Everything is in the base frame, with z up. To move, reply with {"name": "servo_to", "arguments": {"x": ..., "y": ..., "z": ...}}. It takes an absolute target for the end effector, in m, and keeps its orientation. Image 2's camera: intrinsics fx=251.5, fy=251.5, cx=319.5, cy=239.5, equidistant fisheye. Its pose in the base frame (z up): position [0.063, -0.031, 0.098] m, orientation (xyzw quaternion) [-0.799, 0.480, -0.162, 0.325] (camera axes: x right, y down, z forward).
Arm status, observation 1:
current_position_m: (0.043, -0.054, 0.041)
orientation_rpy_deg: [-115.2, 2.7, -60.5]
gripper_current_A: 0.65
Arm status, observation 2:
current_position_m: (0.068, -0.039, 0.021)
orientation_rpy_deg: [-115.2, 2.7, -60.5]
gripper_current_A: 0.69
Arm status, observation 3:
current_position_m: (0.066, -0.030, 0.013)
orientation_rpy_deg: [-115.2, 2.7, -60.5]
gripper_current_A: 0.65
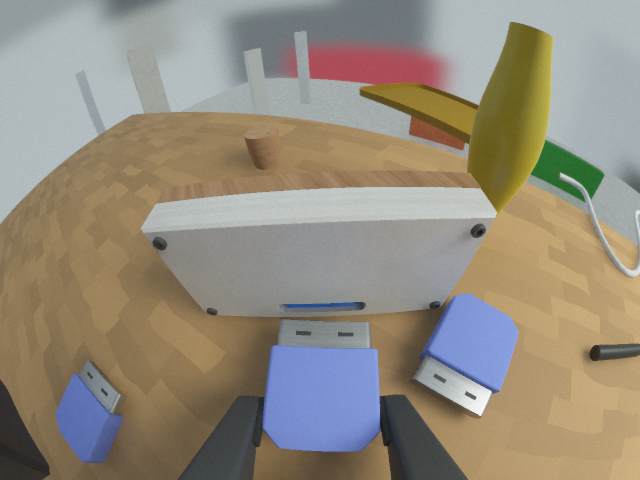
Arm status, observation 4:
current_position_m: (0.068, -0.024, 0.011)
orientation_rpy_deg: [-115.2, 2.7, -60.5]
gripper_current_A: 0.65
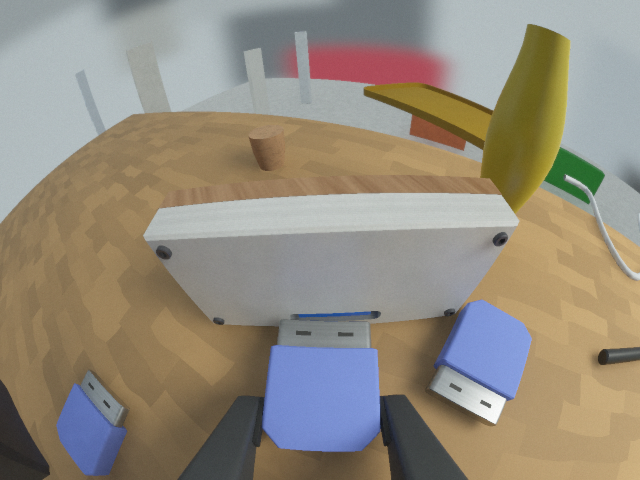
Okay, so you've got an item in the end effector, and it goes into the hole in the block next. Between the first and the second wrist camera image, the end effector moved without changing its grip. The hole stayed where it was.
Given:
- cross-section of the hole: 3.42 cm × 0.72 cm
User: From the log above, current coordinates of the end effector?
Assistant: (0.068, -0.024, 0.011)
